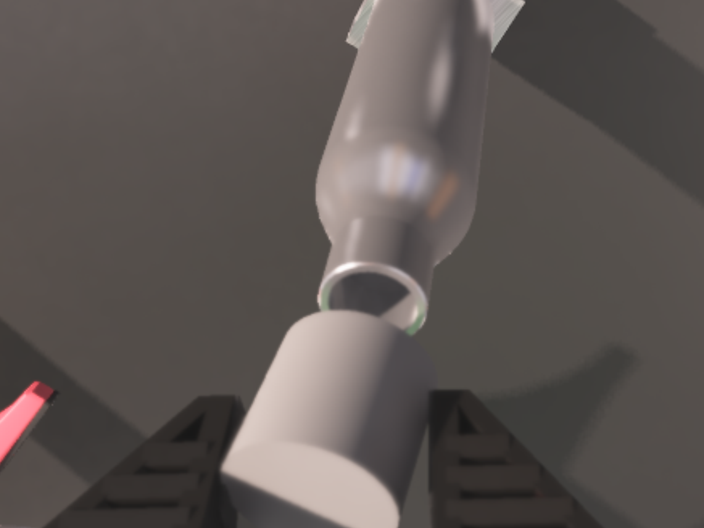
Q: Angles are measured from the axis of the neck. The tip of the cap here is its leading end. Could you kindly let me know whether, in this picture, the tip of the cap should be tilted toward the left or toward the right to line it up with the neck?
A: The tip should be tilted toward the left.
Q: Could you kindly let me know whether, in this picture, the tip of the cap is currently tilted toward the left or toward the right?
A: The tip is tilted toward the right.
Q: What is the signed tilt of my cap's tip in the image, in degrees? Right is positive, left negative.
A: 7°
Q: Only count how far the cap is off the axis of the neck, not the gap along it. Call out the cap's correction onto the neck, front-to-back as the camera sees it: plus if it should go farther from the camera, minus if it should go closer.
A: -0.6 mm
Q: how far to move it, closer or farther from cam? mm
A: closer, 0.6 mm
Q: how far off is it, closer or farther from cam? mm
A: farther, 0.6 mm
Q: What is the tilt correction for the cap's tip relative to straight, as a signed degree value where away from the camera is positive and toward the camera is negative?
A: +3°
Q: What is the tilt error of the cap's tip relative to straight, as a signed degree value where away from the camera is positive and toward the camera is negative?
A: -3°
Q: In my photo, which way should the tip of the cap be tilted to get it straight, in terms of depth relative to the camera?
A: Away from the camera
